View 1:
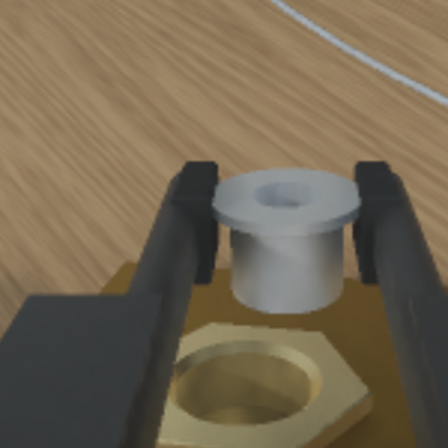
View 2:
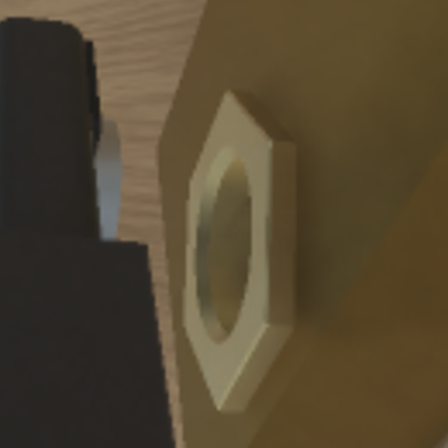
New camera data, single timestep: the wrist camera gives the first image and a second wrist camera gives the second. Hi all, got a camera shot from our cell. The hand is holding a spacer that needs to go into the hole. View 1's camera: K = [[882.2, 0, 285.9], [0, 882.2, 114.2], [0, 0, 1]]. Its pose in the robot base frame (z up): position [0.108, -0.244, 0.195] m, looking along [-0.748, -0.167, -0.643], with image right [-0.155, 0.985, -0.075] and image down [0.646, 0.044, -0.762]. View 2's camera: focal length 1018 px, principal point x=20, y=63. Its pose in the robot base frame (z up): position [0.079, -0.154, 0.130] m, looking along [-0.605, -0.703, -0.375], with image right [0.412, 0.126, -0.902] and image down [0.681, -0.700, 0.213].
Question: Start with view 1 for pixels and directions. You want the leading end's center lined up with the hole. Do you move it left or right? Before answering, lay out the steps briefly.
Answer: Leading end at x=287, y=286, hole at x=244, y=379
Gap along the axis ≈ 18.9 mm
Pushed straight in, it lands at x=287, y=378
Its miss has a component of 43.5 px right
Scale that way ≈ 5.31 px/mm
Offset = 43.5 / 5.31 = 8.2 mm
So: Left
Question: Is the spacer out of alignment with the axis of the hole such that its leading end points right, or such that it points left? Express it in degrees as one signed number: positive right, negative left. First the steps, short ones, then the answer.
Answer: Leading end at x=287, y=286
10 mm back along its center line: x=286, y=236
If it were straight, that would be at x=287, y=235
The difference has a component of 0.7 px left
At about 5.55 px/mm, that's 0.7 / 5.55 = 0.1 mm
Its rear end leans asin(0.1 / 10) = 1° that way, so its leading end points right
So: 1
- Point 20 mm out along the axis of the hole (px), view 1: x=242, y=281
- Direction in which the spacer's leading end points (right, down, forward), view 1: [0.01, 0.96, 0.28]
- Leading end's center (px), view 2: x=107, y=189
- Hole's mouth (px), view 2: x=221, y=243
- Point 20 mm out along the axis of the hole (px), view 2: x=90, y=230
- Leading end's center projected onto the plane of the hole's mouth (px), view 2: x=234, y=201
